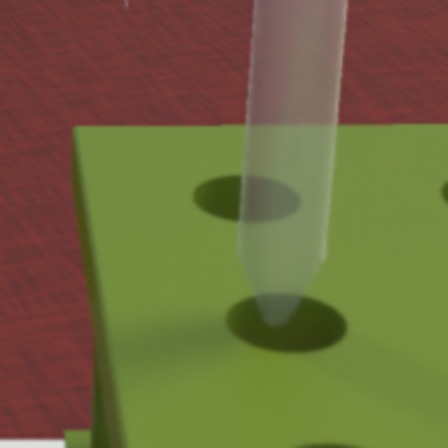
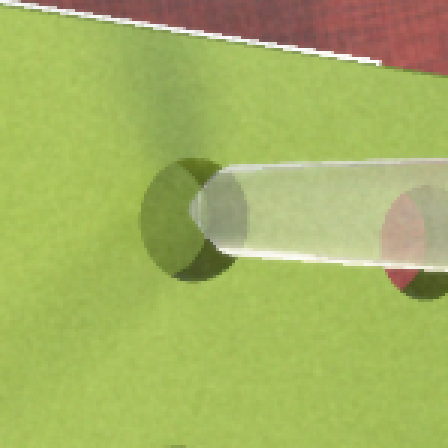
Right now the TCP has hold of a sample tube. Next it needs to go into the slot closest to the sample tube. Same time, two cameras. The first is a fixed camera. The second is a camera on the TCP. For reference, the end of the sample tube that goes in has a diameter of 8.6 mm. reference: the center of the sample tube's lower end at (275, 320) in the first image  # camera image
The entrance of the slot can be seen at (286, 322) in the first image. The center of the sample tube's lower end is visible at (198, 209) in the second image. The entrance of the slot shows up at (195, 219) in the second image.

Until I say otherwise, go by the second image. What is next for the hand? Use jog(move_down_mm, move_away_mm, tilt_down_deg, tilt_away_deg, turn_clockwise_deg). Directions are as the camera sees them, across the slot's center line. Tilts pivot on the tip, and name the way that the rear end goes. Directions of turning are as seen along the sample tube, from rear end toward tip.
jog(1.0, -0.2, 0, 0, 0)
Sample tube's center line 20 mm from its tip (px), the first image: (289, 139)
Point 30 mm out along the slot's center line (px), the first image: (308, 45)
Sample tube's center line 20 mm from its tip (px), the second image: (315, 211)
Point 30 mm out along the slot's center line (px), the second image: (383, 226)
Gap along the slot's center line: 0.2 mm
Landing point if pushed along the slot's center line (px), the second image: (197, 209)
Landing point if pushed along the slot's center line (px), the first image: (275, 322)
